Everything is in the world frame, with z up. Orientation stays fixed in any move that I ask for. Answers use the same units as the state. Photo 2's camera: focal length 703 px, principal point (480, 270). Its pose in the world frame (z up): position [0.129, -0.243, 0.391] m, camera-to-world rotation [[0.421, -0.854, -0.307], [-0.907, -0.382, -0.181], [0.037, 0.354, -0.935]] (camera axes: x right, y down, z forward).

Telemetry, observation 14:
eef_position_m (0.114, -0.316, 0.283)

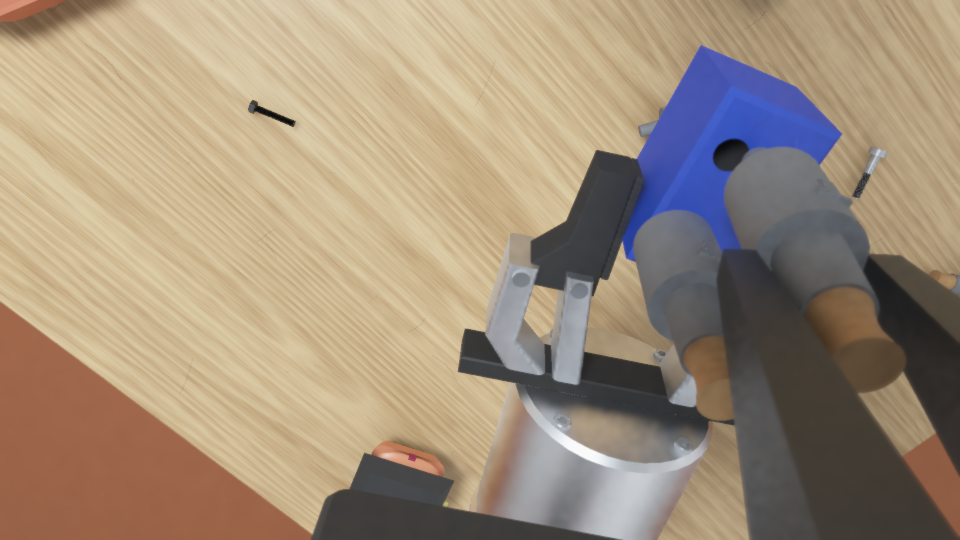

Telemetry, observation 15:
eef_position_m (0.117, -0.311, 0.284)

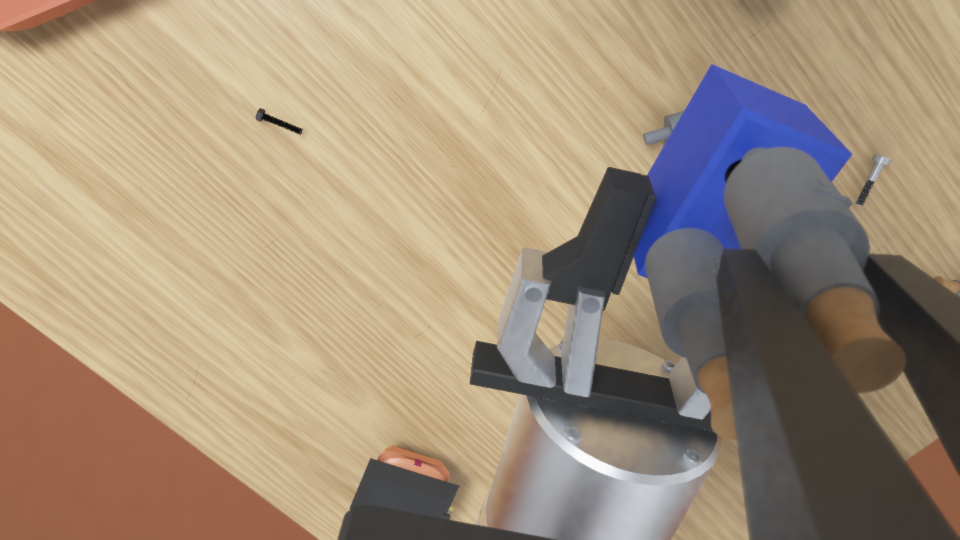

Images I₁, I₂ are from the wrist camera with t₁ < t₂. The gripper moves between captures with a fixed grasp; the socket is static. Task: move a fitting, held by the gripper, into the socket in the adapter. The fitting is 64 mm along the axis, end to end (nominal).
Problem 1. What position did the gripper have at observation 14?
(0.114, -0.316, 0.283)
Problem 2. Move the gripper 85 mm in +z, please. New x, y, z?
(0.117, -0.311, 0.369)
